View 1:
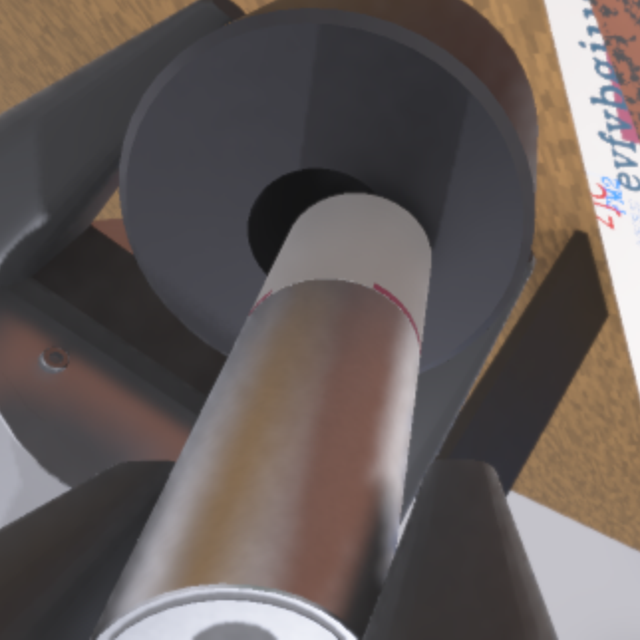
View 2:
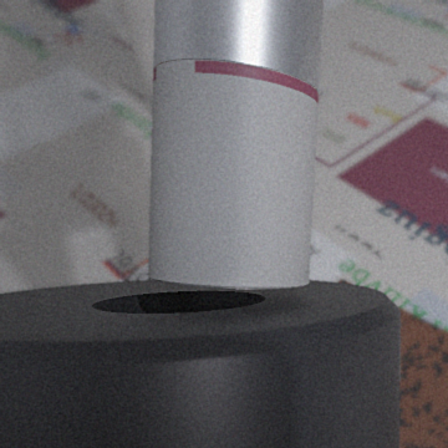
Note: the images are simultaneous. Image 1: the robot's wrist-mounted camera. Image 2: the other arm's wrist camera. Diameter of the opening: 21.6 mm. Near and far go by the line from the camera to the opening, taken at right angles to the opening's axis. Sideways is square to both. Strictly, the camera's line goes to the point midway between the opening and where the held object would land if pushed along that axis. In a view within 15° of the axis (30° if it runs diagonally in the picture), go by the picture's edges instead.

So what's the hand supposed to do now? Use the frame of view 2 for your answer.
Swing the grasped battery's back end 4 degrees left, pivoting on its tip. Move the grasped battery 6.3 mm left. Then push it straight in.
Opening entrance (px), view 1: [321, 236]
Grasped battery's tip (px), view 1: [359, 258]
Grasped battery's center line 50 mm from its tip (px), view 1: [287, 501]
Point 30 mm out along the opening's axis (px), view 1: [257, 343]
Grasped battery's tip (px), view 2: [231, 281]
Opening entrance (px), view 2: [183, 300]
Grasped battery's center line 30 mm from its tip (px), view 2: [240, 54]
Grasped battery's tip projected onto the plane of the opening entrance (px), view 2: [232, 298]
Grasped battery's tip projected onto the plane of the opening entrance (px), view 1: [362, 251]

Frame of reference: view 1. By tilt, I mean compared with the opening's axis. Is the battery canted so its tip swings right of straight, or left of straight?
Left

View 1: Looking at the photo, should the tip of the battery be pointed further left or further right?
It should be pointed further right.
